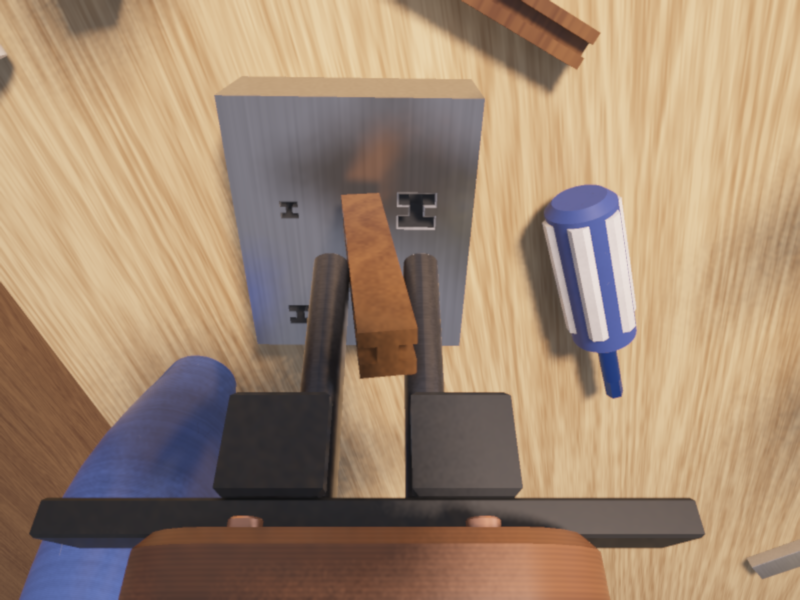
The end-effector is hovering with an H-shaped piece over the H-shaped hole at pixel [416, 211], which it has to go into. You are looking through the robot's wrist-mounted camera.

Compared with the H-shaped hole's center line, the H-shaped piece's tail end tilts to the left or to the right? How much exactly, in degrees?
Right, 8°
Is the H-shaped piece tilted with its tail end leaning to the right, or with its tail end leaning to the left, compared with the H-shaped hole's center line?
Right
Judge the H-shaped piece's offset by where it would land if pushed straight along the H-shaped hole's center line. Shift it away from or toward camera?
Away
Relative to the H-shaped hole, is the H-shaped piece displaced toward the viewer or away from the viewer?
Toward the viewer
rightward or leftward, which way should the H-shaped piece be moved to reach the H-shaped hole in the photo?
rightward
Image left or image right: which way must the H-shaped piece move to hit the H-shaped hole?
Image right
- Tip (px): (360, 211)
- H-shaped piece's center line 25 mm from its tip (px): (368, 252)
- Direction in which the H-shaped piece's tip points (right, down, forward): [-0.13, -0.54, 0.83]
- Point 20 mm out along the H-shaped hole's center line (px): (419, 241)
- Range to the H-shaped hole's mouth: 15.3 cm
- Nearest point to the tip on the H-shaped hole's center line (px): (417, 219)
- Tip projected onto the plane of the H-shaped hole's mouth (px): (362, 204)
